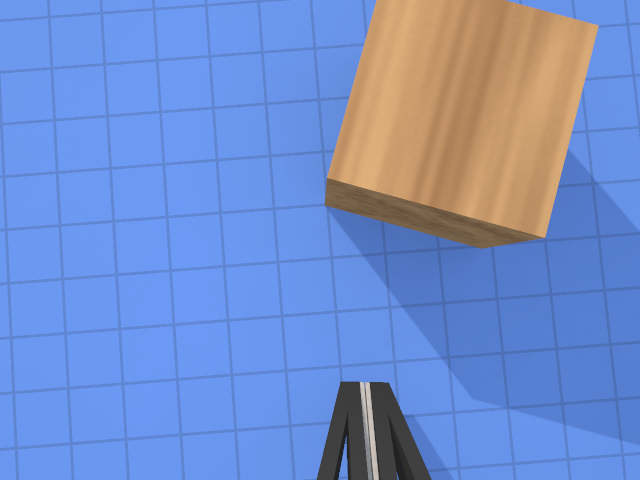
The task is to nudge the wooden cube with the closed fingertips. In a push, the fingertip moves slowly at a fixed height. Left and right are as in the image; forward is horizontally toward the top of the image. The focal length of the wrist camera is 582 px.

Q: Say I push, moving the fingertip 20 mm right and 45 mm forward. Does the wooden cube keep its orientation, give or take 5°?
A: No.

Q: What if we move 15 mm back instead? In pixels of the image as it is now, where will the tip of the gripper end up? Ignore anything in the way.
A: (364, 464)

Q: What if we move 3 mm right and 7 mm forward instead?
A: (379, 356)
